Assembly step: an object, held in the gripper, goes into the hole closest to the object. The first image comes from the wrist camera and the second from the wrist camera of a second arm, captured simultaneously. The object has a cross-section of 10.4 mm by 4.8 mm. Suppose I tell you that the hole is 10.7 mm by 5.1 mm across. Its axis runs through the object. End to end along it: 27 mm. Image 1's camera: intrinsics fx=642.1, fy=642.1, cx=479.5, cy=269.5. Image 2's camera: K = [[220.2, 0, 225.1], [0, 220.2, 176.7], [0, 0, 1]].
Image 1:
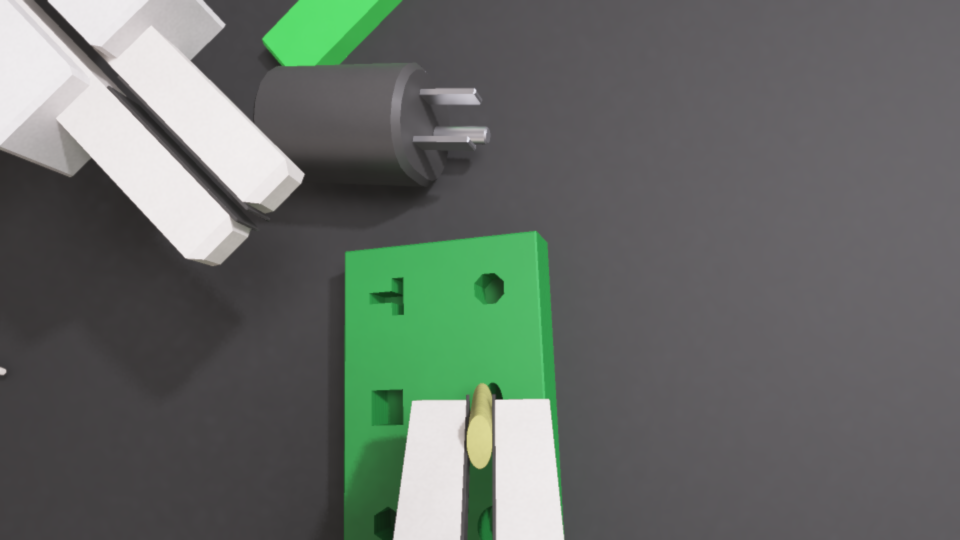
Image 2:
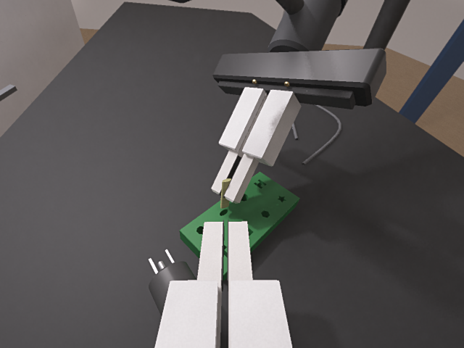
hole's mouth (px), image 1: (493, 404)
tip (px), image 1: (482, 405)
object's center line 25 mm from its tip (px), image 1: (479, 439)
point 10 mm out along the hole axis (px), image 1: (481, 405)
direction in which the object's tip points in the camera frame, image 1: [0.02, -0.05, 1.00]
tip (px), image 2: (224, 206)
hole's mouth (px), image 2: (223, 212)
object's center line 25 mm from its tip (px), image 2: (226, 182)
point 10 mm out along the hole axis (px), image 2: (224, 205)
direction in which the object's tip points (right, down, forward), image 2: [-0.07, 0.91, 0.40]
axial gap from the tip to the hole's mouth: 9.3 mm
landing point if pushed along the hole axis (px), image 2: (223, 212)
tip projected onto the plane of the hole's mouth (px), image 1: (493, 404)

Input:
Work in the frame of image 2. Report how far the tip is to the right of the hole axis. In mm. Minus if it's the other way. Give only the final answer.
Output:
0.0

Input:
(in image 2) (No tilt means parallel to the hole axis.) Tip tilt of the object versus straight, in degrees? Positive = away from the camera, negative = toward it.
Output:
-20°

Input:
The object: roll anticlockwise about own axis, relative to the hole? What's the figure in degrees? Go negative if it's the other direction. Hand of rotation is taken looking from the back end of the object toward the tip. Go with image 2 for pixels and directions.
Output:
-3

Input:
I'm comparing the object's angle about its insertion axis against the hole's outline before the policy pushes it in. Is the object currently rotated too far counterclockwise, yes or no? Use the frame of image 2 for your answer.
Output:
No.

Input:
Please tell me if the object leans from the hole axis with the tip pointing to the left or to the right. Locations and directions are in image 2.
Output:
right
